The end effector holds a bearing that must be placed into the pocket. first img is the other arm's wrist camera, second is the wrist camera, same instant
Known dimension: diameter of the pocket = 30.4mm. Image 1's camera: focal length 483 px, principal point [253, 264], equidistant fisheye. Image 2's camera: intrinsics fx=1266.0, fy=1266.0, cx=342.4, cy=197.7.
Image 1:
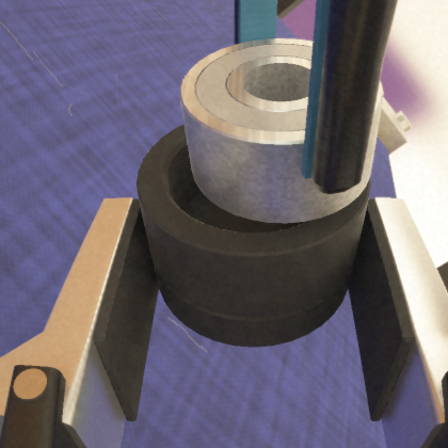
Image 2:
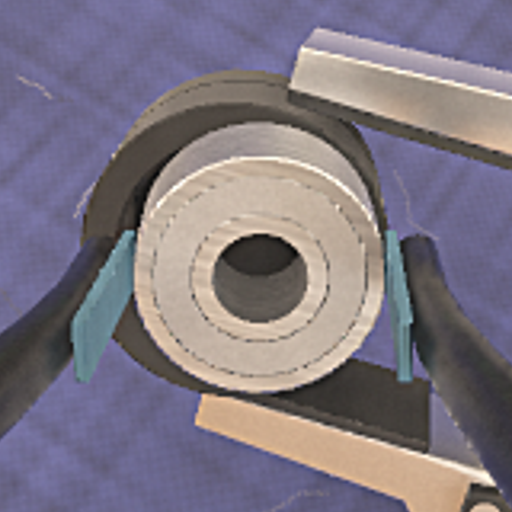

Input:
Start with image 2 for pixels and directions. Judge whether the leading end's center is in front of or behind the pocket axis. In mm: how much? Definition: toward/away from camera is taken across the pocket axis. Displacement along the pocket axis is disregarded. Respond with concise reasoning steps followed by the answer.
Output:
Image 2: leading end at [259, 235], pocket at [236, 255]
Image 1: leading end at [281, 157], pocket at [253, 167]
Let g be the gap along the axis, d the offset away from image 2's camera, and s the offset to the right in image 2
s ≈ 2.6 mm
In image 2 it looks -3.0 mm out along the axis: 0.31 g + 0.95 d - 0.02 s = -3.0
In image 1 it looks 1.7 mm out along the axis: 0.79 g - 0.07 d - 0.61 s = 1.7
Solving: g = 3.8 mm, d = -4.3 mm
=> In front, 4.3 mm

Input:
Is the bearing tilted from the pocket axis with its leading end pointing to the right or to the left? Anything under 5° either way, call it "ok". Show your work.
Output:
Leading end at [259, 235]
10 mm back along its center line: [259, 264]
If it were straight, that would be at [256, 260]
The difference has a component of 4.4 px to the right
At about 8.33 px/mm, that's 4.4 / 8.33 = 0.5 mm
Its rear end leans asin(0.5 / 10) = 3° that way, so its leading end points to the left
=> ok

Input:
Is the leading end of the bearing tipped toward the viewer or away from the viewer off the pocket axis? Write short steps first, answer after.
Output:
If it were straight, the bearing would be seen about 17° from end-on
It's seen about 20° from end-on
Its rear end leans 20 - 17 = 3° away from the viewer, so its leading end points toward the viewer
=> Toward

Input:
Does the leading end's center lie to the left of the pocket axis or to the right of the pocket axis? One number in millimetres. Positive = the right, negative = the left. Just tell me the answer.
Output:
2.6

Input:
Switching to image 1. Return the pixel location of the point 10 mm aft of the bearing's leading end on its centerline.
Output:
[281, 107]

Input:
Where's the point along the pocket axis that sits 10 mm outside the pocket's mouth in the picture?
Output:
[253, 118]

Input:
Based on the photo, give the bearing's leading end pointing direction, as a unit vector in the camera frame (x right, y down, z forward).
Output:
[0.04, 0.61, 0.79]

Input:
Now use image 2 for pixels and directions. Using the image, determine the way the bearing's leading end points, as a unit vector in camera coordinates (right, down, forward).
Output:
[-0.07, -0.32, 0.95]

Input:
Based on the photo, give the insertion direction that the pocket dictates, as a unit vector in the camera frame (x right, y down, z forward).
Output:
[-0.03, -0.26, 0.96]

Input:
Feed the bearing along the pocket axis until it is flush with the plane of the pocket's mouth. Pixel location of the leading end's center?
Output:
[260, 227]

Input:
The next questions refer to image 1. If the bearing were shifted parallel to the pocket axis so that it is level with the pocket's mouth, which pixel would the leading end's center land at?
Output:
[280, 174]

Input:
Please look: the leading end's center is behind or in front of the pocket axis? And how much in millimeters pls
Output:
In front, 1.9 mm

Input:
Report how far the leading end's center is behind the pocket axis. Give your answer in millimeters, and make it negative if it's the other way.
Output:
-1.9
